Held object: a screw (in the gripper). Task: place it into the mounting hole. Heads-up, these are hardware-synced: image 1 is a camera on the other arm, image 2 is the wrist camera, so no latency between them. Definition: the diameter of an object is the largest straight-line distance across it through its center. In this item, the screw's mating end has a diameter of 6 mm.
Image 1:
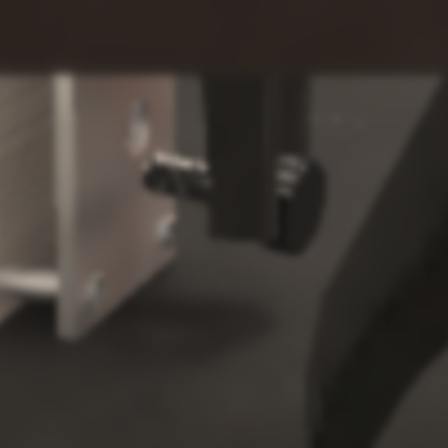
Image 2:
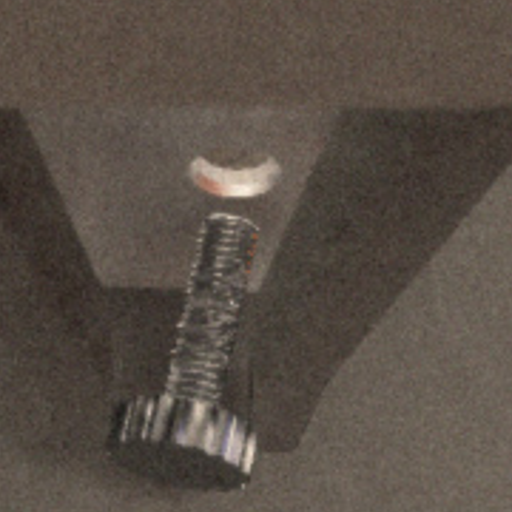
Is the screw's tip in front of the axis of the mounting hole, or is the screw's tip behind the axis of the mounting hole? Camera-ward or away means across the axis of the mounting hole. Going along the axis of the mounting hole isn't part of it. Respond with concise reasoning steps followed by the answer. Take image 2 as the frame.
Image 2: leading end at (230, 226), mounting hole at (234, 173)
Image 1: leading end at (151, 173), mounting hole at (138, 127)
Let g be the gap along the axis, d the offset away from image 2's camera, and s the offset to the right in image 2
s ≈ -0.2 mm
In image 2 it looks 5.3 mm out along the axis: 0.85 g + 0.52 d = 5.3
In image 1 it looks 6.6 mm across the axis (down is positive): 0.96 d - 0.27 s = 6.6
Solving: g = 2.1 mm, d = 6.8 mm
=> behind
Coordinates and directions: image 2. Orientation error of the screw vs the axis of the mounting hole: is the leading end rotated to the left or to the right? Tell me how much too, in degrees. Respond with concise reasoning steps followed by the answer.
Leading end at (230, 226)
20 mm back along its center line: (190, 408)
If it were straight, that would be at (223, 407)
The difference has a component of 33.3 px to the left
At about 10.29 px/mm, that's 33.3 / 10.29 = 3.2 mm
Its tail end leans asin(3.2 / 20) = 9° that way, so its leading end points to the right
=> right, 9 degrees
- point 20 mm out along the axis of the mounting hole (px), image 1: (265, 139)
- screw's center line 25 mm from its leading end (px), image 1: (299, 206)
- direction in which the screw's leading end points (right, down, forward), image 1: [-0.86, -0.26, 0.44]
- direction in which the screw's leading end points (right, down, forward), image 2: [0.21, -0.93, 0.31]
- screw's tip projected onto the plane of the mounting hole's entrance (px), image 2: (231, 208)
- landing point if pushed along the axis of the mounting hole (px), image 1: (137, 172)
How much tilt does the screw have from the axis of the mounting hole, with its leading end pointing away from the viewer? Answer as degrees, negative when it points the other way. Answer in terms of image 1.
8
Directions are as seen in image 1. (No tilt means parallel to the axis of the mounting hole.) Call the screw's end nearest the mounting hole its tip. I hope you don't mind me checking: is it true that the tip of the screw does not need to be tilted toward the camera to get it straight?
No
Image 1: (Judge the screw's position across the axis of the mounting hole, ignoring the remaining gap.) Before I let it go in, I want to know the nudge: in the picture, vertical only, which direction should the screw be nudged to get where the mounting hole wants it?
Up
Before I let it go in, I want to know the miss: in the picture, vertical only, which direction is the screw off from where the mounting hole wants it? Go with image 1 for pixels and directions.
Down
